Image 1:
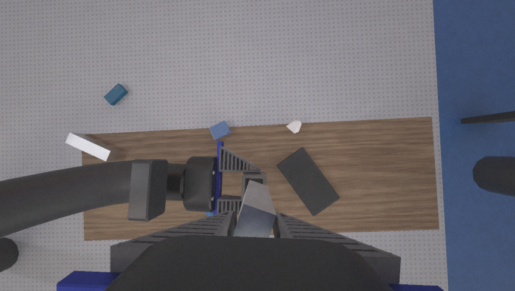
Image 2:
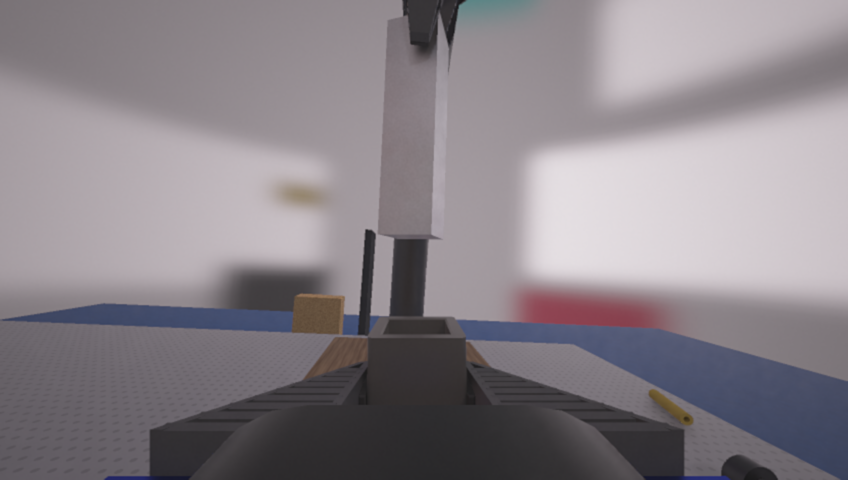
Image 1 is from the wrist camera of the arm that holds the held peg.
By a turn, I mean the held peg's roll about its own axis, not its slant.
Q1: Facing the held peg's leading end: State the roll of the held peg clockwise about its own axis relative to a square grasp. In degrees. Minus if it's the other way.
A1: -17
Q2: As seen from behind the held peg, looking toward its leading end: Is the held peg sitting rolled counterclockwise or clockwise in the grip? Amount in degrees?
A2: 17° clockwise
